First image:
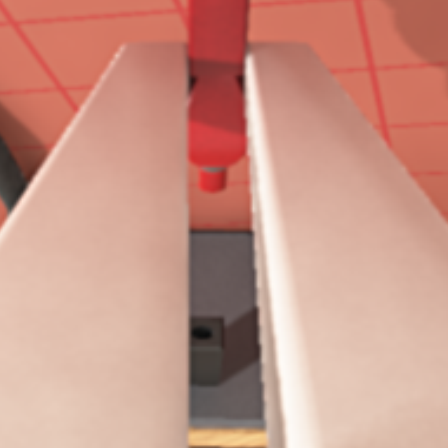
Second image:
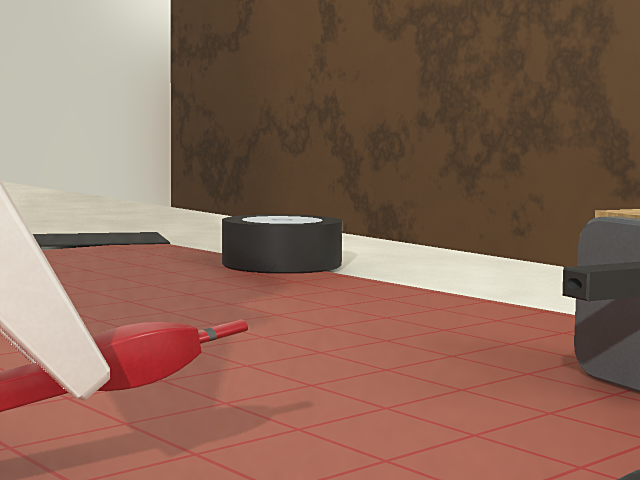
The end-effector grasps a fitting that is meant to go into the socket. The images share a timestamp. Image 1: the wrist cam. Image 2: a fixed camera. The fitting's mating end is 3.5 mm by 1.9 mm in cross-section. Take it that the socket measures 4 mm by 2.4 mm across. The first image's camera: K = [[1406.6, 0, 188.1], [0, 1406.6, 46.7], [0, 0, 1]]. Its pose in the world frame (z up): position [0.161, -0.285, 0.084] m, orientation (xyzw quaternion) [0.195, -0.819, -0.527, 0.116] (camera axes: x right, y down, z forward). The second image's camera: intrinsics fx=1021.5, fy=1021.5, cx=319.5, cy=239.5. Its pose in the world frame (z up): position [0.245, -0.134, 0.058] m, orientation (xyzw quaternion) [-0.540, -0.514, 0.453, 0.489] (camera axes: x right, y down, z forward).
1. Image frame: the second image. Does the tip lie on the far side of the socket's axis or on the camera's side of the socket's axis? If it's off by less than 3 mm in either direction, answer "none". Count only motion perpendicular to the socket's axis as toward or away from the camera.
none

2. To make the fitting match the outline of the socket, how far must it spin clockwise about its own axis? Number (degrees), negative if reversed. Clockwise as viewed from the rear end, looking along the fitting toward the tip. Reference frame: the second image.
+1

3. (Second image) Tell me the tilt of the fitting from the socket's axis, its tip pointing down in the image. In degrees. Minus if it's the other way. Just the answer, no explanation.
-9

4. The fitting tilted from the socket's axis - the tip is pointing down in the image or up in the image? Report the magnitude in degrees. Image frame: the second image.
9 deg up

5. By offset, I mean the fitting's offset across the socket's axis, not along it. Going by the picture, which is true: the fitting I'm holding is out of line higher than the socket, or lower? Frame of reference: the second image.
lower

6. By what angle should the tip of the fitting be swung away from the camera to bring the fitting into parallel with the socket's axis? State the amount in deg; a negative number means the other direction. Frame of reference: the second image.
+1

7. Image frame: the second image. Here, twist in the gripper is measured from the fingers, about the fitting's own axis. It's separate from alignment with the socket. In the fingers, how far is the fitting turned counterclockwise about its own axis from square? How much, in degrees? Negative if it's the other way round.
0

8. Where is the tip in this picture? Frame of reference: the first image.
(212, 186)

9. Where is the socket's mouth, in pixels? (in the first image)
(202, 332)

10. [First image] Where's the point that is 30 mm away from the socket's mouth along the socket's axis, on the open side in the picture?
(206, 286)

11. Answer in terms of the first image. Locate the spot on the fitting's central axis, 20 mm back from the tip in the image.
(215, 102)

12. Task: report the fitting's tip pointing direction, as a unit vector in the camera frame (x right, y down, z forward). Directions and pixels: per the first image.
[0.00, 0.56, 0.83]

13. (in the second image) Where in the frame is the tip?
(243, 325)

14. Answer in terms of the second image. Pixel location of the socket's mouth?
(574, 284)

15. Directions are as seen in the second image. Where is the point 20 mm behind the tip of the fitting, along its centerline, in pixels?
(124, 357)

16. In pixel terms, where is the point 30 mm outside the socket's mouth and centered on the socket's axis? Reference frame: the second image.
(447, 294)

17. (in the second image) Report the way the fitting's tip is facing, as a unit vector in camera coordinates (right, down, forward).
[0.86, -0.20, 0.47]

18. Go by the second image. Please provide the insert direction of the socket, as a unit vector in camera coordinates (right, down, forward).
[0.87, -0.04, 0.49]

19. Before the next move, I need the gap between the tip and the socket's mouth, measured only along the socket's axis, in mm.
69.8

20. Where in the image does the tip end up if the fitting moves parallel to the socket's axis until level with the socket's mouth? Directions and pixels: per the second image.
(574, 295)

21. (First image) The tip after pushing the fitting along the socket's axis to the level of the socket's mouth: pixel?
(202, 320)

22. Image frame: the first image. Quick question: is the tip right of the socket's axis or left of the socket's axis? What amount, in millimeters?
0.0 mm

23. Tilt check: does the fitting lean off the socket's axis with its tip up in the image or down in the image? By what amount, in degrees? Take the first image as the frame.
9 deg down

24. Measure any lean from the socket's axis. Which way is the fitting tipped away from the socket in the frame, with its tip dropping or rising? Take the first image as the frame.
dropping

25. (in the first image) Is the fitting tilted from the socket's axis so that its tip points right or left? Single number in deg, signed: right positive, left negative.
+1
